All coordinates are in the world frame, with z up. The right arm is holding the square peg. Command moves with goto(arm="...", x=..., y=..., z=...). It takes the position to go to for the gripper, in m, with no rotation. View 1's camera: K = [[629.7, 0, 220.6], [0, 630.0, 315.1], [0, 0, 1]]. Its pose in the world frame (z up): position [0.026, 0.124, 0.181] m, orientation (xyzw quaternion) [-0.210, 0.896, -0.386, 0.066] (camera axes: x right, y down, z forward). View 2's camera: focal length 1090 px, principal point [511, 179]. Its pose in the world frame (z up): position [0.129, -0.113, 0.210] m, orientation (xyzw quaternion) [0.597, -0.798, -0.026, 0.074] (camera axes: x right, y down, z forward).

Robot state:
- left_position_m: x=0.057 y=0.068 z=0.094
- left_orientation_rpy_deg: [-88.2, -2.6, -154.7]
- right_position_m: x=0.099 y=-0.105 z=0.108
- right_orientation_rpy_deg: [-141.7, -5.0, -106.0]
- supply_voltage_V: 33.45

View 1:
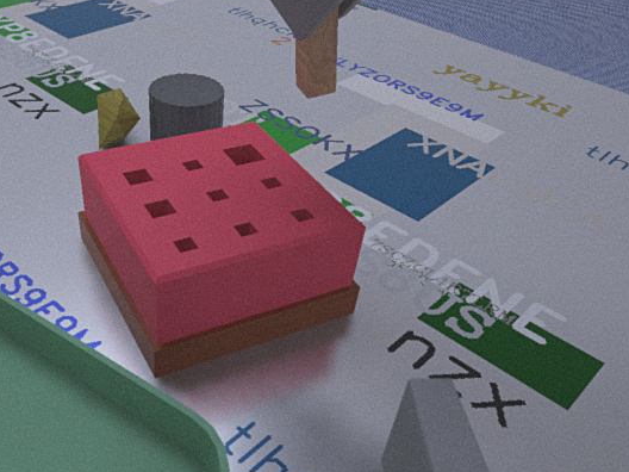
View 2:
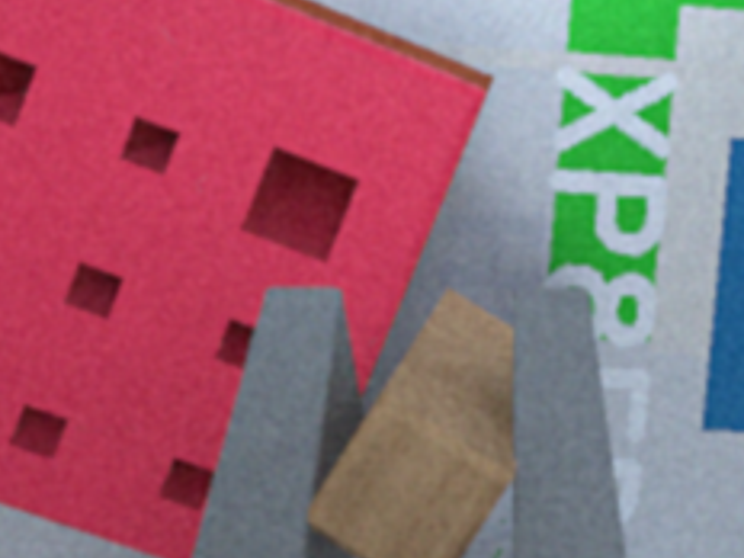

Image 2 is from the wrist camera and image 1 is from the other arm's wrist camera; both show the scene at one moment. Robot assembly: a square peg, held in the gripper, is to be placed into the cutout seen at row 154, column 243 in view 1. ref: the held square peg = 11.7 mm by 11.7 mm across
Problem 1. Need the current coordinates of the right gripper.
x=0.099 y=-0.105 z=0.108
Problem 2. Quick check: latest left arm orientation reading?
[-88.2, -2.6, -154.7]
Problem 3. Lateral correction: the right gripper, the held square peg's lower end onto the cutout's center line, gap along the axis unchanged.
goto(arm="right", x=0.120, y=-0.087, z=0.108)
